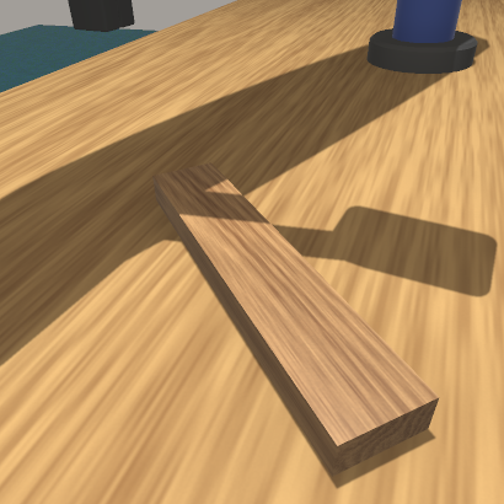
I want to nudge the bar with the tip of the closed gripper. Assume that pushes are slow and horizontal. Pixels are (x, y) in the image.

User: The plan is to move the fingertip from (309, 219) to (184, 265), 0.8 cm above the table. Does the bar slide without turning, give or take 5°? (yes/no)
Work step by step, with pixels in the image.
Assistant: In the image, it goes mostly left.
The center of mass is at (251, 266).
The push's line passes above the center of mass.
Pushing left, above the center of mass, turns it counterclockwise.
Answer: no
